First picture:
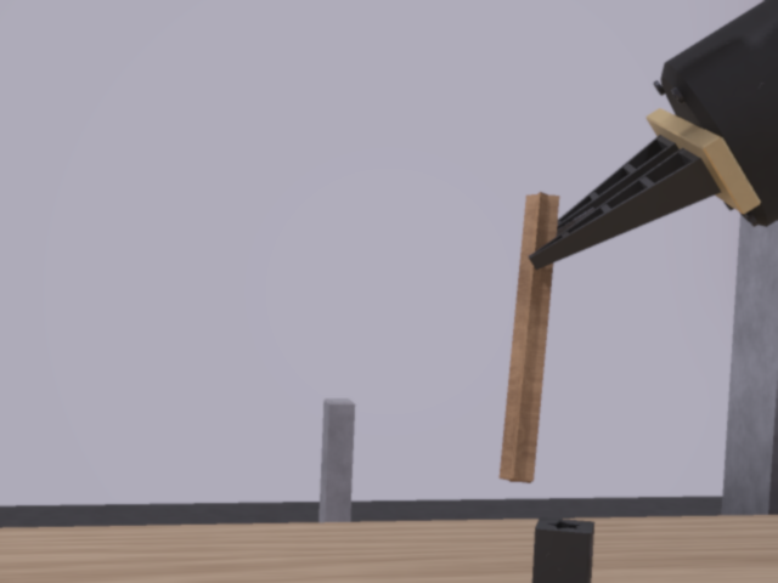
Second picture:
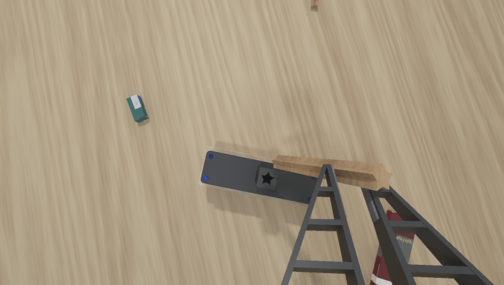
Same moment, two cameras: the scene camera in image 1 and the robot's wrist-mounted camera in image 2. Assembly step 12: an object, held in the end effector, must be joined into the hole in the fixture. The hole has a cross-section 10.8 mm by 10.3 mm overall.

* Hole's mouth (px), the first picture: (565, 525)
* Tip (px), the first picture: (517, 480)
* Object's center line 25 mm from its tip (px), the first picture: (525, 396)
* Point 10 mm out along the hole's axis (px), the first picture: (566, 491)
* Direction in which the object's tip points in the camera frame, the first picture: [-0.11, 0.97, -0.22]
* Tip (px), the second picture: (277, 162)
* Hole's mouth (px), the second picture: (267, 178)
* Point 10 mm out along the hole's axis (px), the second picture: (268, 179)
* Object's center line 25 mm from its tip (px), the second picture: (293, 164)
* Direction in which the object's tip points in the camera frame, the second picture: [-0.33, 0.02, 0.94]
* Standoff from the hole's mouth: 11.2 mm
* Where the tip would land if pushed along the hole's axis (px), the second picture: (275, 162)
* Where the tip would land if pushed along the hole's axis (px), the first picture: (515, 518)
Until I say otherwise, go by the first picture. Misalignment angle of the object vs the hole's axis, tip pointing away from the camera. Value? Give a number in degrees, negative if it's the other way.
-19
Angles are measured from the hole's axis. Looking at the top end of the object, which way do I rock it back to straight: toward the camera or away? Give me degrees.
Toward the camera, 19°
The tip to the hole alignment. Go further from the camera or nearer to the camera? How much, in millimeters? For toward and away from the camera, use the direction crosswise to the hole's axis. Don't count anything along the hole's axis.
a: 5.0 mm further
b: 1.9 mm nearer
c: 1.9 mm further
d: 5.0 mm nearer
d
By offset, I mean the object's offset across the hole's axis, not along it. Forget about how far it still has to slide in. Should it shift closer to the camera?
Yes
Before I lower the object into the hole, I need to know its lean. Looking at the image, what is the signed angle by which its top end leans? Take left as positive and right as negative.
-2°
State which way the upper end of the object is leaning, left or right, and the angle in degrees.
Right, 2 degrees
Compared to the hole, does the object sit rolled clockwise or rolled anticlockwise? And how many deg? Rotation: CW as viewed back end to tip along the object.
11° anticlockwise
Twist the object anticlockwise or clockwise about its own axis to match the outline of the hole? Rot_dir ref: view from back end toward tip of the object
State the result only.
Clockwise
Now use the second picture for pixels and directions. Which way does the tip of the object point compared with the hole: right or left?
Left
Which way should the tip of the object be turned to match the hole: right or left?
Right
